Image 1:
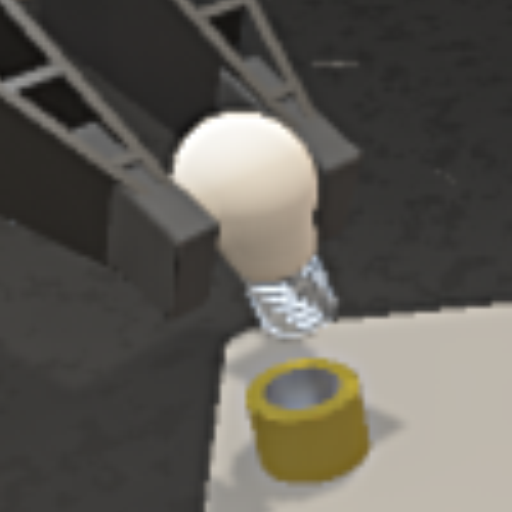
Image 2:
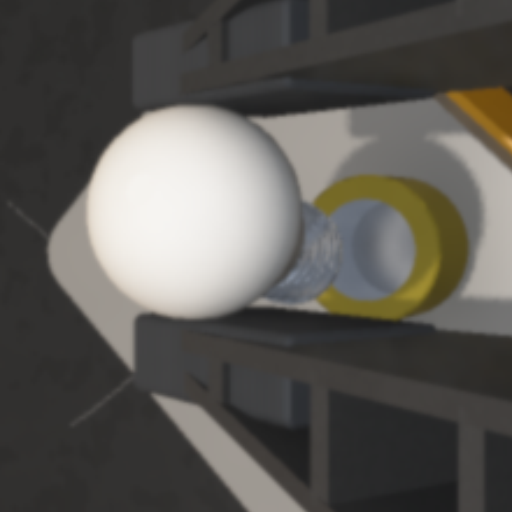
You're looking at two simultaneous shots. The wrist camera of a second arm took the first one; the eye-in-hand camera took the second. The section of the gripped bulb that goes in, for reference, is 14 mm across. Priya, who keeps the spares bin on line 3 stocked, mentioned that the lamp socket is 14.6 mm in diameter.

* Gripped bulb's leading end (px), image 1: [301, 317]
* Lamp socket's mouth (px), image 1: [302, 387]
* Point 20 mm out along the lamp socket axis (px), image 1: [283, 296]
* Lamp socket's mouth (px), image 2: [365, 249]
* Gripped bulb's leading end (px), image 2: [295, 254]
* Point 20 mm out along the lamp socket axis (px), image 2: [311, 254]
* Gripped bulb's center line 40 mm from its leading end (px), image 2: [145, 191]
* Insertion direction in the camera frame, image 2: [0.50, 0.00, 0.86]
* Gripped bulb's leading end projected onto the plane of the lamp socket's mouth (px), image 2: [341, 250]
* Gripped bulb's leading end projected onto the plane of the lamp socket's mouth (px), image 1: [316, 393]
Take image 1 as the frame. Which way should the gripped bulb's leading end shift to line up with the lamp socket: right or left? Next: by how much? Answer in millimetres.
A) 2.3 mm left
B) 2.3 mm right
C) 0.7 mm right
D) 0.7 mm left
A
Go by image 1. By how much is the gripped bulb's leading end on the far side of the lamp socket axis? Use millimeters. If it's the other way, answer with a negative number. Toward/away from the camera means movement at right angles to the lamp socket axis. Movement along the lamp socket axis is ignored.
-2.9
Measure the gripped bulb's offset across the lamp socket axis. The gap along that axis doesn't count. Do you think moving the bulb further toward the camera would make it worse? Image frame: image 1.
Yes
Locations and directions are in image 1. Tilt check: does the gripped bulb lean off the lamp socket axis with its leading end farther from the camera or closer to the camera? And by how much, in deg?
Farther, 6.2°
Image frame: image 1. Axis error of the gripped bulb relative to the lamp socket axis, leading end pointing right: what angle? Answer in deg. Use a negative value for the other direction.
9.4
